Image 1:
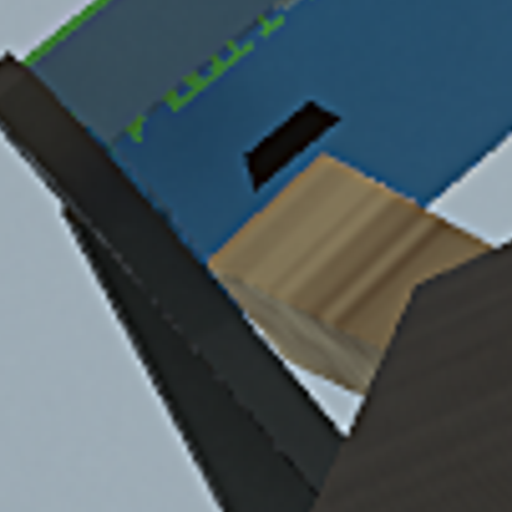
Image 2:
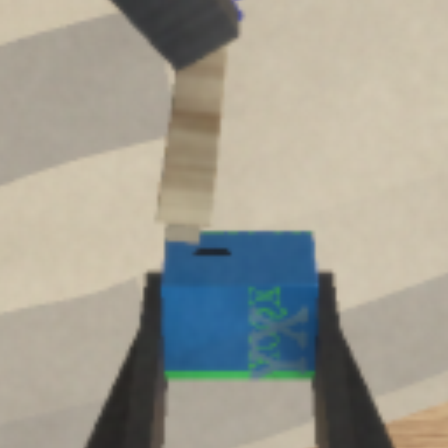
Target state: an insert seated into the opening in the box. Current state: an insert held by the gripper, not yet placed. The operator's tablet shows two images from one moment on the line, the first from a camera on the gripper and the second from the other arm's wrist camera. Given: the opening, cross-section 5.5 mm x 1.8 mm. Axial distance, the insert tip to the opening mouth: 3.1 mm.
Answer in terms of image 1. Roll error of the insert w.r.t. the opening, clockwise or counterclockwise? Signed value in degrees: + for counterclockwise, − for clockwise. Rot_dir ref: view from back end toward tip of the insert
0
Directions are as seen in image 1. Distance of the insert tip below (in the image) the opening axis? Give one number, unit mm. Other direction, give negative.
+3.4
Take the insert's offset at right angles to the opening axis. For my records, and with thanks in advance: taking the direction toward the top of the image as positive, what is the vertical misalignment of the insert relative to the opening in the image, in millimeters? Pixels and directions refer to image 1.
-3.4 mm
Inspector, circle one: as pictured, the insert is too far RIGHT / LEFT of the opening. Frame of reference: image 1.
Left
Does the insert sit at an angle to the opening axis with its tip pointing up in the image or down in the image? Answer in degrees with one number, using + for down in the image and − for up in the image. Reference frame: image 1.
+3
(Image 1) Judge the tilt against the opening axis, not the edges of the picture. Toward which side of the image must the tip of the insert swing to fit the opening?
Right
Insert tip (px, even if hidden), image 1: (261, 235)
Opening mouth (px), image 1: (287, 141)
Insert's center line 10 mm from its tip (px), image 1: (362, 287)
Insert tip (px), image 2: (181, 239)
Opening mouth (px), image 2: (212, 252)
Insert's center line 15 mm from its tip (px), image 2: (192, 143)
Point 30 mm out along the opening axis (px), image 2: (209, 52)
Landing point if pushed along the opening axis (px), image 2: (182, 258)
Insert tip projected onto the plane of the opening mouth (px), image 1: (238, 217)
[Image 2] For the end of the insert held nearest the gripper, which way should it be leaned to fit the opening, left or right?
left
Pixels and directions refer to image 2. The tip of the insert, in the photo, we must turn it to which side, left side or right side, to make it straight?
right
